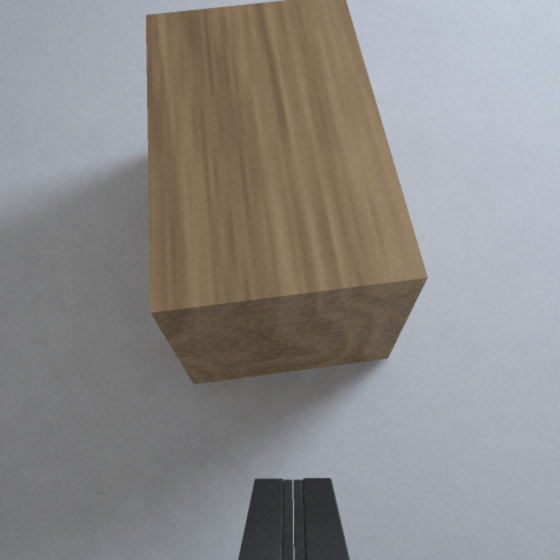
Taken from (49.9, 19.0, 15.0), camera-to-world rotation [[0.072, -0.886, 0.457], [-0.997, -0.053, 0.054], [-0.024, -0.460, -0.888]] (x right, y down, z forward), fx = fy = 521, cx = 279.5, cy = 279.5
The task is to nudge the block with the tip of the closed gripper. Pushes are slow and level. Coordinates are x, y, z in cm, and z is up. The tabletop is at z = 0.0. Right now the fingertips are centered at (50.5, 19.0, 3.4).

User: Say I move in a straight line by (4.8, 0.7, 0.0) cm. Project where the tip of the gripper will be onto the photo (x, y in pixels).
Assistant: (277, 299)

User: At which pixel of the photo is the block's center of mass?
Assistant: (268, 189)

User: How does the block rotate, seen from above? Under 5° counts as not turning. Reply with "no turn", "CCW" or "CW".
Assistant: no turn

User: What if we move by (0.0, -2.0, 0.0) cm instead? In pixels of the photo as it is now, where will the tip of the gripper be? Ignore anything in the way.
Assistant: (392, 524)

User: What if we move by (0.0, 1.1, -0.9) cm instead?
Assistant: (243, 515)

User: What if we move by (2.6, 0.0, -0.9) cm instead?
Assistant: (299, 399)
